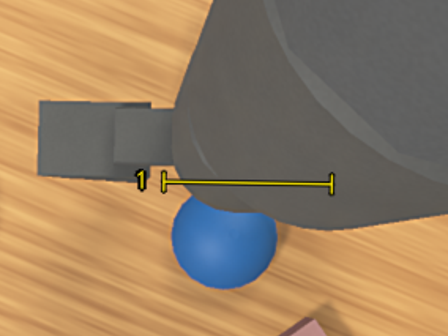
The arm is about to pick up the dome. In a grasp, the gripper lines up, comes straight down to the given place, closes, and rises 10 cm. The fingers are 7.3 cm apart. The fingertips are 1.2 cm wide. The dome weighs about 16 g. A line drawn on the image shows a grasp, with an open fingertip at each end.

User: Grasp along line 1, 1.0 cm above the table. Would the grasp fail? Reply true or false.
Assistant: true
